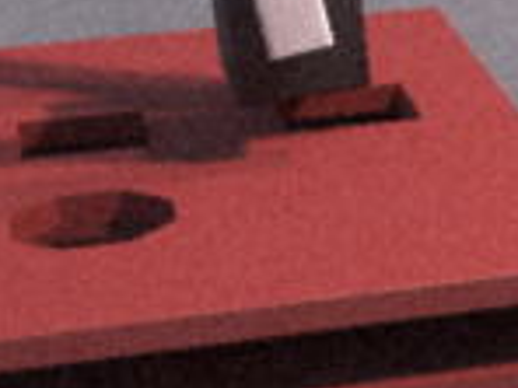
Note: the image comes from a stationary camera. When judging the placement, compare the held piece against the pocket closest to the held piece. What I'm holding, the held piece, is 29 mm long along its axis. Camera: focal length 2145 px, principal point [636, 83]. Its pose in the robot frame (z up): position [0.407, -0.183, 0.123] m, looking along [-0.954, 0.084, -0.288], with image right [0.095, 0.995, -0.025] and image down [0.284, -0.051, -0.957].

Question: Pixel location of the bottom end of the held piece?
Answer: [295, 78]
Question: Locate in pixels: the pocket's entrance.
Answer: [345, 107]
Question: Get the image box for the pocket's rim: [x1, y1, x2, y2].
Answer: [271, 82, 423, 133]
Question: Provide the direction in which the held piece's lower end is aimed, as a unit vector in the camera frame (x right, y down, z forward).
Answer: [0.07, 0.94, 0.34]
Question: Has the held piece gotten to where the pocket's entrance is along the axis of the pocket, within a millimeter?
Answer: no
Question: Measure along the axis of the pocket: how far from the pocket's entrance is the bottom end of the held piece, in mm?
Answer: 6.9 mm
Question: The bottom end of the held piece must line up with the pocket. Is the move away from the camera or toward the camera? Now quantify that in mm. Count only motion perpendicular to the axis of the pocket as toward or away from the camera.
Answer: away, 5.0 mm
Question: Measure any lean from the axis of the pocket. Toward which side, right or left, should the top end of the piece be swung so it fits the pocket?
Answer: right
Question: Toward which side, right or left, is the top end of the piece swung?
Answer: left
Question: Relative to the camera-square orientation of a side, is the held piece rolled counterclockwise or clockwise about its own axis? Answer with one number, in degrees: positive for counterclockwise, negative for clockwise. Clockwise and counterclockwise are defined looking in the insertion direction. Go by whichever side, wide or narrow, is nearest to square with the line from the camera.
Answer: 7.1
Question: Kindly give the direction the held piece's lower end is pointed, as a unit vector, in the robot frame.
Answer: [-0.05, 0.05, -1.00]
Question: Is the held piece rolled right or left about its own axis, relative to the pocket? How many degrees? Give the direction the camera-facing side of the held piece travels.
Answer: right, 2.1 degrees
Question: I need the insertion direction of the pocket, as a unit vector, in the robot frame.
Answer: [0.00, 0.00, -1.00]
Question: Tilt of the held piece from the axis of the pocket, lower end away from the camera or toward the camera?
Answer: away
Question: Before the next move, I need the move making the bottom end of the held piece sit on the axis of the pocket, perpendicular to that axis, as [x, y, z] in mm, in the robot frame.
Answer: [-5.5, 7.5, 0.0]
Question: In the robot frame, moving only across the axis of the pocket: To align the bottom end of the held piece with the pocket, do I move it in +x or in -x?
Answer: -x
